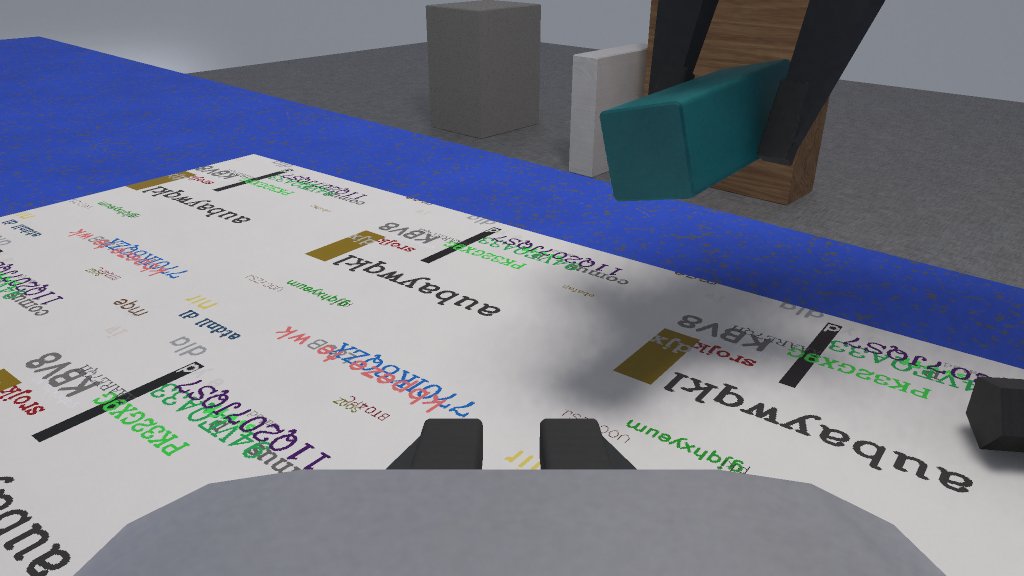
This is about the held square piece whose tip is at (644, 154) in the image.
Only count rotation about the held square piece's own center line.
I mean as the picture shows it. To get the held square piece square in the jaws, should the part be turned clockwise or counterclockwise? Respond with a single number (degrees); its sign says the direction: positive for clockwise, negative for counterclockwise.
15
